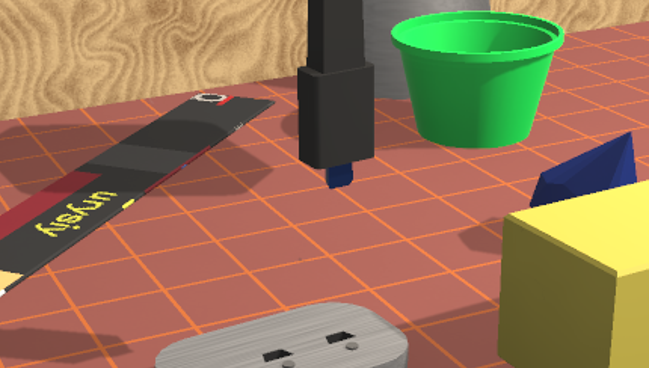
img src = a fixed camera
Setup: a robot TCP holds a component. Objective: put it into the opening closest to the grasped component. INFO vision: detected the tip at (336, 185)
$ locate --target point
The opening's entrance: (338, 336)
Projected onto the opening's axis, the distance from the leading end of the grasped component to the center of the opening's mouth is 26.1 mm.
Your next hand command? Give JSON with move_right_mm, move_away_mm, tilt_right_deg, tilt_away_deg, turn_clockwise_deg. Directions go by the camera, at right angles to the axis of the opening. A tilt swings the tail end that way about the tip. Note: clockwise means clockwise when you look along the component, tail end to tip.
{"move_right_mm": 0.0, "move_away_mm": 0.0, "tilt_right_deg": 0, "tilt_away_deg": 0, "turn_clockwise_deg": 0}
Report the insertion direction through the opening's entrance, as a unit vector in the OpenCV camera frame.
[0.04, 0.91, 0.40]
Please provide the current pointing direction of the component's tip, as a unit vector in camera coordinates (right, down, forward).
[0.04, 0.91, 0.40]
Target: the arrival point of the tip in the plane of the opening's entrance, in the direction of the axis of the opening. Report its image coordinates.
(338, 336)
